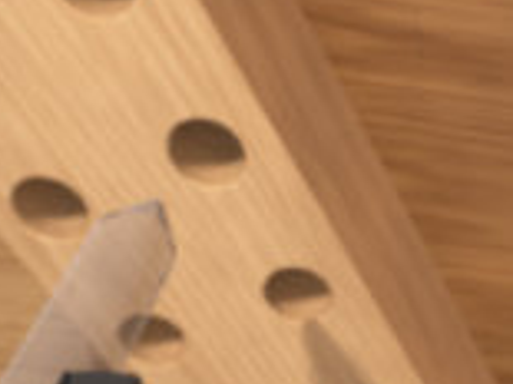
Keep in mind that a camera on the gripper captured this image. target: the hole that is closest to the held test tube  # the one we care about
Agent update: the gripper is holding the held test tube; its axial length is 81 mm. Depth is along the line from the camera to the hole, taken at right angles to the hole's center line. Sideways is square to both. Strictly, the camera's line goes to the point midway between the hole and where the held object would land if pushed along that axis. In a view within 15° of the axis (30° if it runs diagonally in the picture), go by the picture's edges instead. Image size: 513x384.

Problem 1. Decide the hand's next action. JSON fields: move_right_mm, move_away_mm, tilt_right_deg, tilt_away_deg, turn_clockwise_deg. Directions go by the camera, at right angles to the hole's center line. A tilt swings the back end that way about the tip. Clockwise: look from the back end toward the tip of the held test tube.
{"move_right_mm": 3.2, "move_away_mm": 5.5, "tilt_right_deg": 0, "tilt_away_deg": 0, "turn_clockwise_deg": 0}
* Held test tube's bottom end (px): (155, 207)
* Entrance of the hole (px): (206, 154)
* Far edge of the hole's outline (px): (191, 182)
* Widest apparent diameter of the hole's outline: 82 px
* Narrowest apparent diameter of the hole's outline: 64 px
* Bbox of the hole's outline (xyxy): [167, 119, 245, 188]
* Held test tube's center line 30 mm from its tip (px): (90, 326)
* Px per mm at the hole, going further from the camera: 4.6
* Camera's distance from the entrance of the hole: 19.7 cm
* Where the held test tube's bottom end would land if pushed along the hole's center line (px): (201, 122)
